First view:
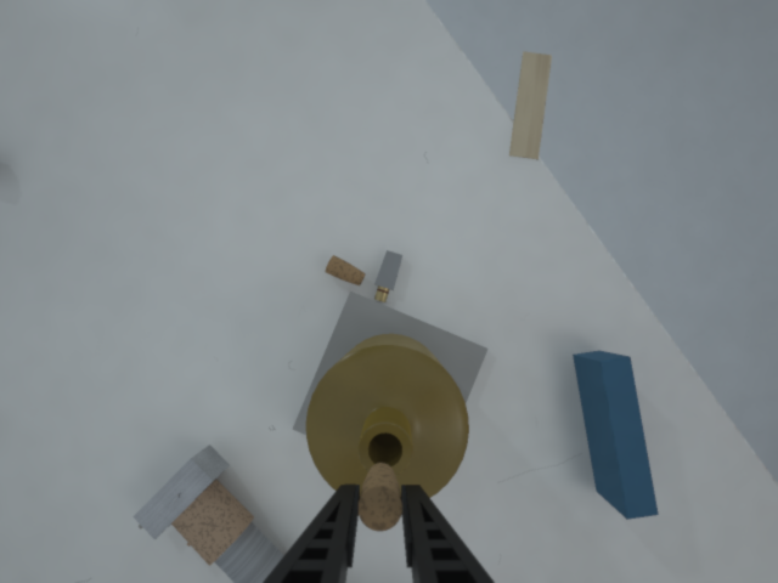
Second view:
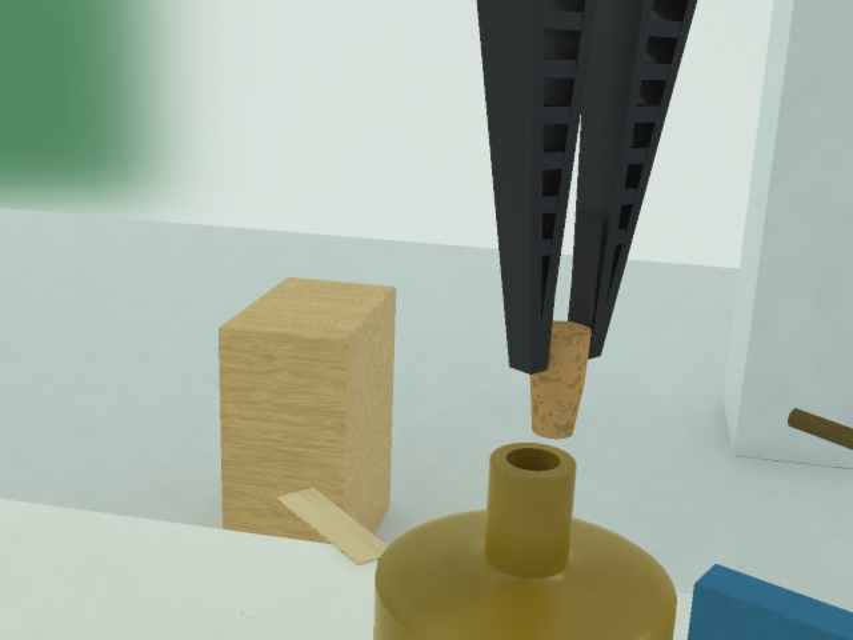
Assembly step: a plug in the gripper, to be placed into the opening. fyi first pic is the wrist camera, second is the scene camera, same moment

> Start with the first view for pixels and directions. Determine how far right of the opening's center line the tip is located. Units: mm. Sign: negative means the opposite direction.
-0.6

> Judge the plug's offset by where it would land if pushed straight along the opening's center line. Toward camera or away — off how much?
5.5 mm away from the camera.

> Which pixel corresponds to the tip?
[381, 476]

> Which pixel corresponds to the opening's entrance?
[385, 450]

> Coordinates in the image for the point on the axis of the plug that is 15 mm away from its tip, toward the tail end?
[380, 497]

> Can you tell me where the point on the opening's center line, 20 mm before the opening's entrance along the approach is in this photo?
[383, 472]

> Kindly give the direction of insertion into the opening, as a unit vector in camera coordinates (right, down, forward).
[0.02, 0.04, 1.00]

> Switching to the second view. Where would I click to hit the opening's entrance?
[533, 459]

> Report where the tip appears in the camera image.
[552, 431]

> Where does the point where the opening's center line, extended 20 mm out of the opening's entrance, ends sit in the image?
[539, 370]

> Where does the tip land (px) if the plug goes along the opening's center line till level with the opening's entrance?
[549, 469]

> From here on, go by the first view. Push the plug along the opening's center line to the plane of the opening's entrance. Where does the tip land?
[382, 466]
